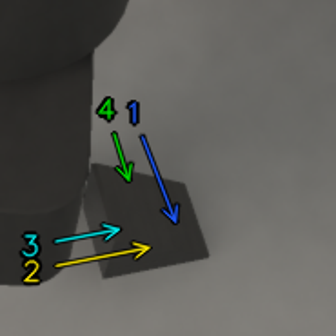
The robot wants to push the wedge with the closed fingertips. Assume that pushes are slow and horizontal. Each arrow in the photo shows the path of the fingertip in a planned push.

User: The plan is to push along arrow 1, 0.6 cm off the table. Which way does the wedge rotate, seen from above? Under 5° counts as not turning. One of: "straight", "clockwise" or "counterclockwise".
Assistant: clockwise
